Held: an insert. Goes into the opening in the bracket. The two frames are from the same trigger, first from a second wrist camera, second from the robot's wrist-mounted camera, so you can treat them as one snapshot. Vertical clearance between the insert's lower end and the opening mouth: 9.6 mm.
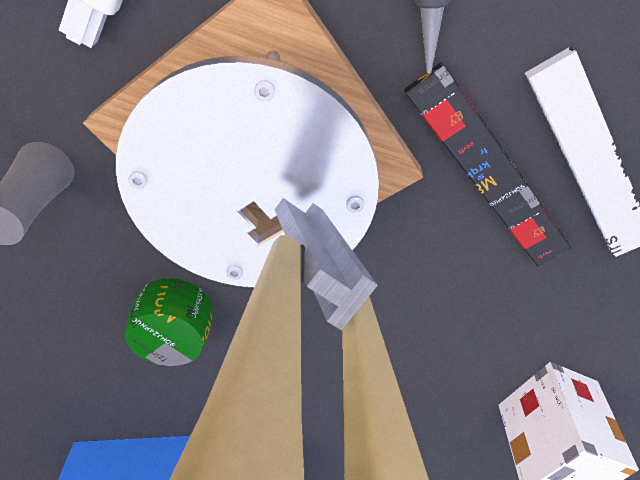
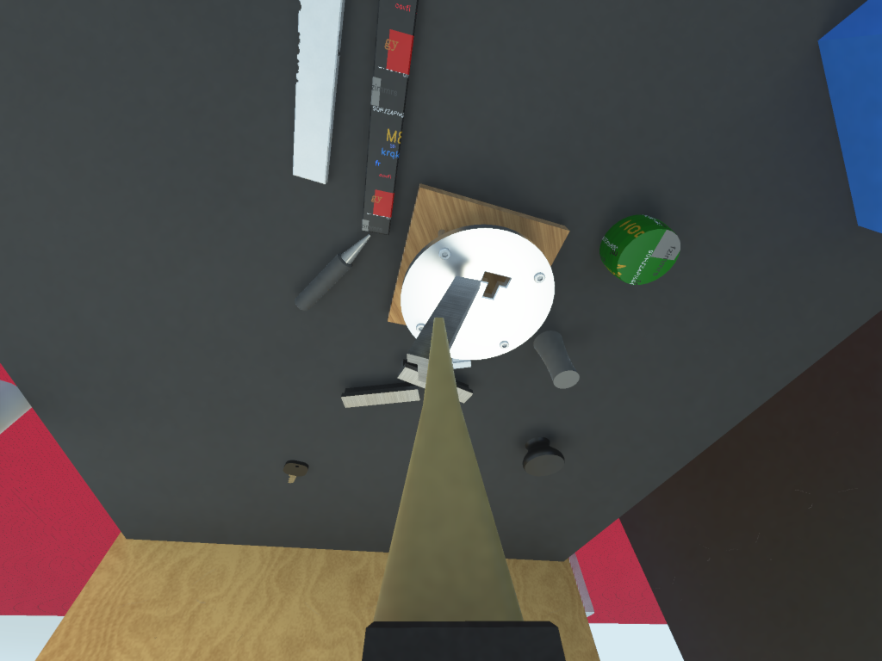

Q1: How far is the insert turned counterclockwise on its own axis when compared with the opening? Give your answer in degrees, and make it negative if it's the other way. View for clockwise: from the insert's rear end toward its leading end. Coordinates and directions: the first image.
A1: +15
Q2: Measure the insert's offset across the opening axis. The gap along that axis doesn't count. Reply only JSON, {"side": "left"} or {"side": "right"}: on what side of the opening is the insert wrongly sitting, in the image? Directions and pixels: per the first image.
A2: {"side": "right"}
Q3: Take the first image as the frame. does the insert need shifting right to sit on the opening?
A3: no
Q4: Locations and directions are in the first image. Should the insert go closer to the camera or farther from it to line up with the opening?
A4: Farther
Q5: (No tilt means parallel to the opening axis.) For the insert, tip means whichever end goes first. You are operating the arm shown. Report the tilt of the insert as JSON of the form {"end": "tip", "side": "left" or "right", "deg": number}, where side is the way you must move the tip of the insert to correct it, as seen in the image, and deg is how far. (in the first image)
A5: {"end": "tip", "side": "right", "deg": 9}
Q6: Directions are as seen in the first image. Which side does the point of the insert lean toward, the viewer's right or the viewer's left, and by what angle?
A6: The viewer's left, 9°
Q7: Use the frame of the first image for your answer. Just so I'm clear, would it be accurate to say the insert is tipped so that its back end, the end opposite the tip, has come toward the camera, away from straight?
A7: Yes
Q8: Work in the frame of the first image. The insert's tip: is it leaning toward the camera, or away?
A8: away
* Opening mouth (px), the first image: [260, 221]
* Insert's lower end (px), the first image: [294, 214]
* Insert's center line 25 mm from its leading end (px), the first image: [307, 237]
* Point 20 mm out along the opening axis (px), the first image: [254, 255]
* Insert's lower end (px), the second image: [467, 289]
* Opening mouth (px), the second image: [493, 286]
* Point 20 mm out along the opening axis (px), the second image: [499, 305]
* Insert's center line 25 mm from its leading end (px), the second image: [453, 314]
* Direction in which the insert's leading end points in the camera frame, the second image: [0.34, -0.59, 0.74]
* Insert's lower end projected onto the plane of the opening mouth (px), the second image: [465, 280]
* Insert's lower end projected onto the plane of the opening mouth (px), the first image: [296, 199]
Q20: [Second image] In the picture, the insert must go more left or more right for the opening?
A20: More right
